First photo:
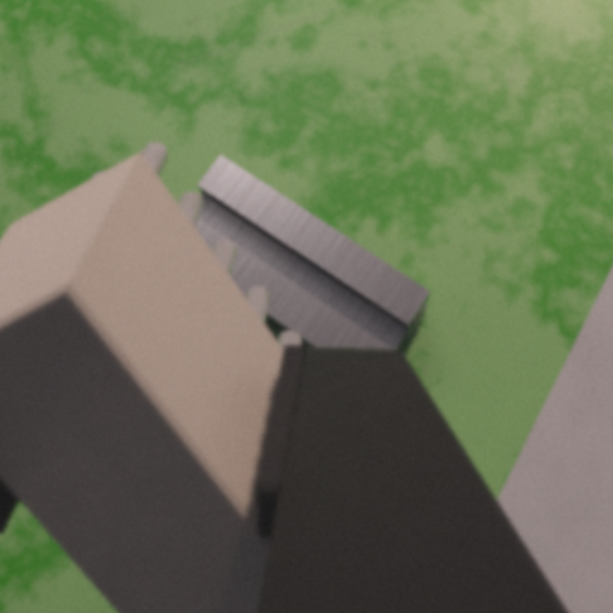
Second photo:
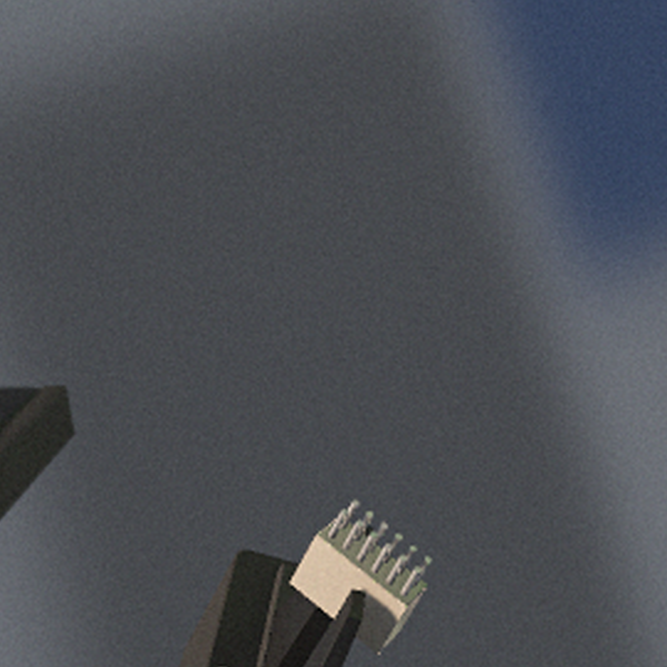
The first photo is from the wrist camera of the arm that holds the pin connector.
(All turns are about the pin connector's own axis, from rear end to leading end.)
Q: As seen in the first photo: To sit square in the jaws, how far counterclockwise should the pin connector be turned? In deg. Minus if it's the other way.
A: -31
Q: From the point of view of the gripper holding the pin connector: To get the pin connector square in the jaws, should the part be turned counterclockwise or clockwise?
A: clockwise
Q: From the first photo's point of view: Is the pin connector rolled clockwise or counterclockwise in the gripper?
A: counterclockwise
